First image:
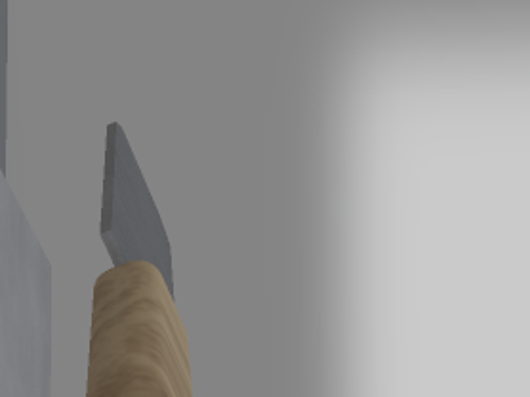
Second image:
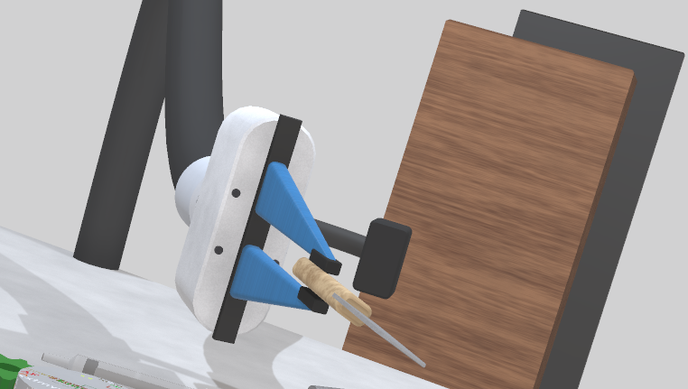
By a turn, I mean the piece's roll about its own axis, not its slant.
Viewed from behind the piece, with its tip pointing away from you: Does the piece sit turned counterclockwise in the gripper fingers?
yes

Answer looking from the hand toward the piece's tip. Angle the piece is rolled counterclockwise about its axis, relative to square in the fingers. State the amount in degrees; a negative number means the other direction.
21

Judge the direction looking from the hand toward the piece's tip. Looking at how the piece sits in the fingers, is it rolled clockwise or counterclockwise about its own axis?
counterclockwise

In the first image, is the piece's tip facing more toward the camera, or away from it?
away

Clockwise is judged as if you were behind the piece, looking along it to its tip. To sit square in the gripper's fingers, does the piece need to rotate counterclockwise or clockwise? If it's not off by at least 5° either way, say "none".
clockwise
